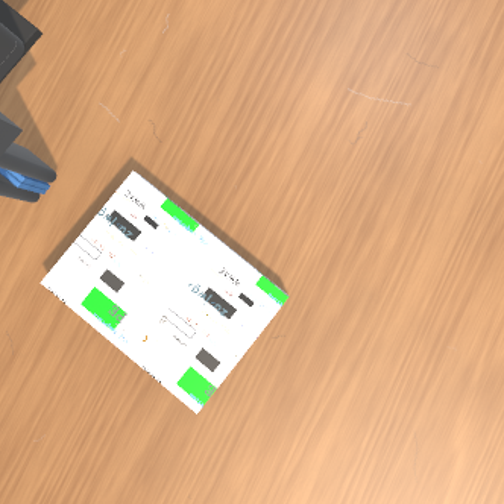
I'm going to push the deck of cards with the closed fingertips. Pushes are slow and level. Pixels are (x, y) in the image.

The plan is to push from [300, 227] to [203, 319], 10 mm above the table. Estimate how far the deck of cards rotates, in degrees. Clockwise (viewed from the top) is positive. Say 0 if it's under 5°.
27
